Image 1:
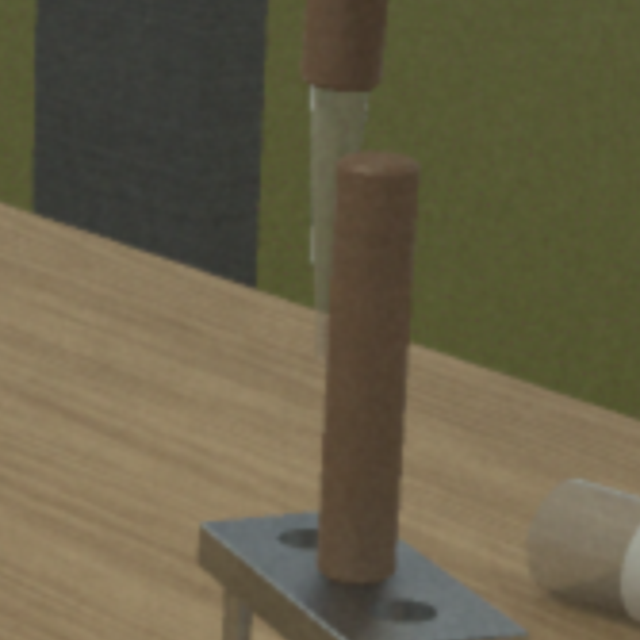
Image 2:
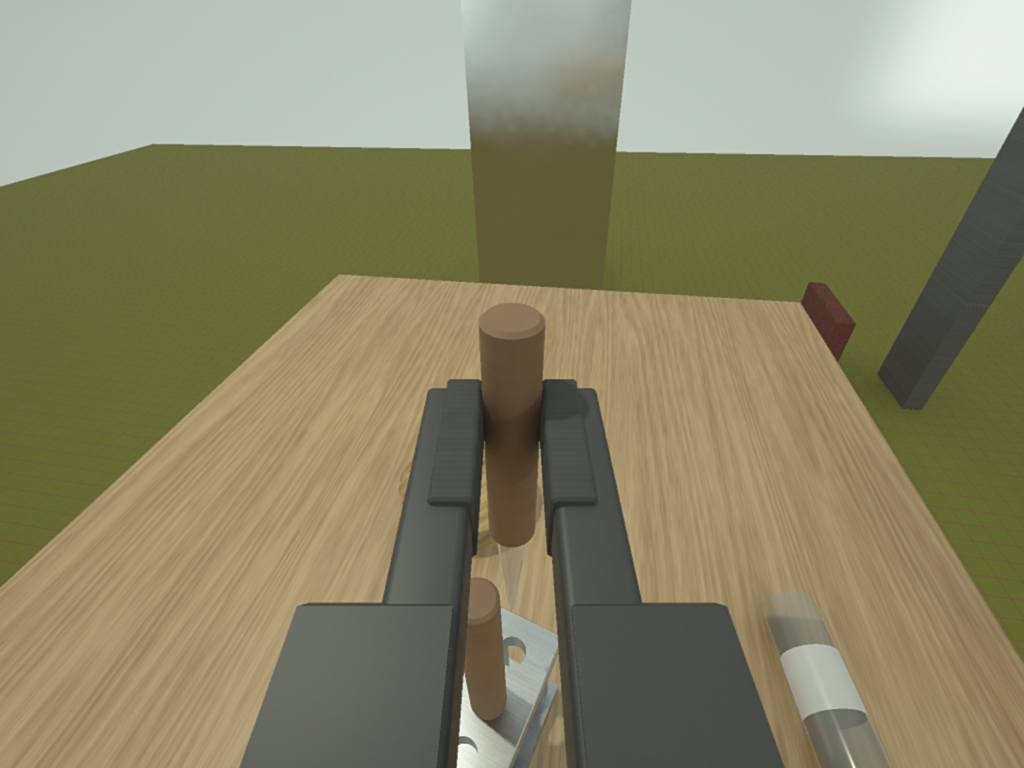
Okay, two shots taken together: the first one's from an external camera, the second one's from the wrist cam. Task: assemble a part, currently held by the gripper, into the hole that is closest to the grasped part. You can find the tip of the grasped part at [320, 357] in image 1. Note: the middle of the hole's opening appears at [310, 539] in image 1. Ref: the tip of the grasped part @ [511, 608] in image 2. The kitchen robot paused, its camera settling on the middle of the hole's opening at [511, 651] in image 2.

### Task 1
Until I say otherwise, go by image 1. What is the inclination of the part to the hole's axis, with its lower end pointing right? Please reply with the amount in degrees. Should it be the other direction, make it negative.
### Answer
-1
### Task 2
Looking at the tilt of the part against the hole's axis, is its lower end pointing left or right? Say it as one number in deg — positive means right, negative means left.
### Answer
-1
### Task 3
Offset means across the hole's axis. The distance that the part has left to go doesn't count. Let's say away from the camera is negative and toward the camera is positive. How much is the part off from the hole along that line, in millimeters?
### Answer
-0.8 mm
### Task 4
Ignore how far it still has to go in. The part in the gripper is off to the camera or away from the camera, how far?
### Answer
Away from the camera, 0.8 mm.
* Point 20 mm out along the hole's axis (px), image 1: [316, 425]
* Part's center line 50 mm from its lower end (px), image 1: [342, 56]
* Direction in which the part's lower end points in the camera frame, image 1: [-0.06, 0.93, 0.35]
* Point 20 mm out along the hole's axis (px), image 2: [510, 625]
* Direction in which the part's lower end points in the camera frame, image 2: [0.00, 0.78, 0.62]
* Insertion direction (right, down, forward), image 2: [0.02, 0.79, 0.61]
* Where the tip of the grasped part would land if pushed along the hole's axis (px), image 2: [513, 650]
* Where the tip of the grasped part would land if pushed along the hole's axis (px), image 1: [311, 537]
